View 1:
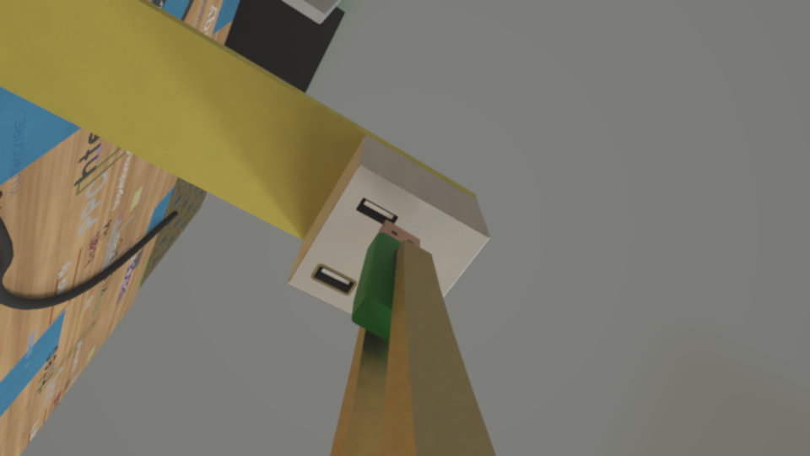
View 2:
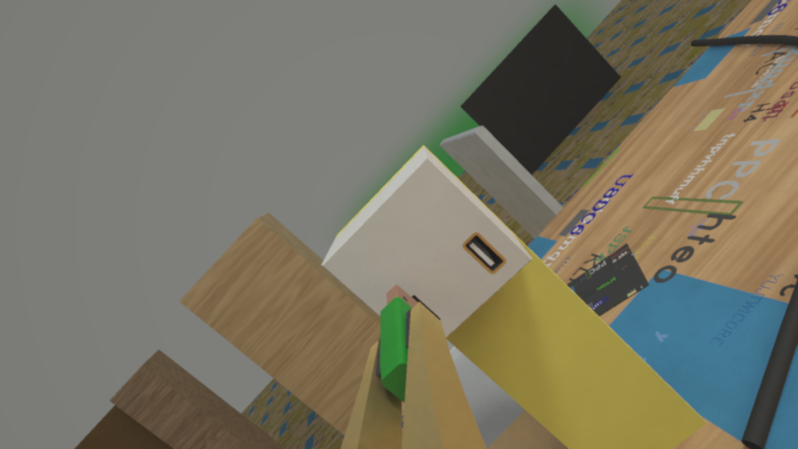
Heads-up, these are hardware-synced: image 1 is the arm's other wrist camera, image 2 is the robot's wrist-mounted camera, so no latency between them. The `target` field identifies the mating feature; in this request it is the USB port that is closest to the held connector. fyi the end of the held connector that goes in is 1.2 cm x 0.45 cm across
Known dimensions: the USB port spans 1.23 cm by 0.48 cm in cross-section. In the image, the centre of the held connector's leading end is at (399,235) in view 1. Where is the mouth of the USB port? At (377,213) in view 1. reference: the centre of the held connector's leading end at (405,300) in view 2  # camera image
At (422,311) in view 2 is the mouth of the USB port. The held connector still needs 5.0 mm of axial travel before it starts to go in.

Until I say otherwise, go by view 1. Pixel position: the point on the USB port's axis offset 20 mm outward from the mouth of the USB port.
(374,245)

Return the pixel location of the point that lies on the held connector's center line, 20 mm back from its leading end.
(394,268)

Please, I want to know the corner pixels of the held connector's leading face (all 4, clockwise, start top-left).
(386,219), (420,239), (412,250), (378,230)

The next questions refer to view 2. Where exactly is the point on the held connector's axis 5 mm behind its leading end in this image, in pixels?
(406,308)

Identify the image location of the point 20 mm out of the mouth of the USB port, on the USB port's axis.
(424,342)

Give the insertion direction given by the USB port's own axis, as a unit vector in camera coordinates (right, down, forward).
[0.02, -0.25, 0.97]

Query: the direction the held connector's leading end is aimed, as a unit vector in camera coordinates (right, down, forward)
[-0.03, -0.30, 0.95]

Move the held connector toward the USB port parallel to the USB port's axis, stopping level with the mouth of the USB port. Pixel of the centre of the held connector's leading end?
(405,294)

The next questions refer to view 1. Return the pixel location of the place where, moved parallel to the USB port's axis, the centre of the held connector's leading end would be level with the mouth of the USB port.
(399,227)

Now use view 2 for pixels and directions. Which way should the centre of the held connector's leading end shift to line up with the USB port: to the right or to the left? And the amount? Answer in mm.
5.3 mm right

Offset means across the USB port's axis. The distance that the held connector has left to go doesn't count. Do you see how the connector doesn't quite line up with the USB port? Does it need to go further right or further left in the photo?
It needs to go further right.

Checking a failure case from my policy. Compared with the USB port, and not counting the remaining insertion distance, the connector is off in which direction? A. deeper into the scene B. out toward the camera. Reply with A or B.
B

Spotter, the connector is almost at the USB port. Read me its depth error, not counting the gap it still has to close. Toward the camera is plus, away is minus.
+6.2 mm
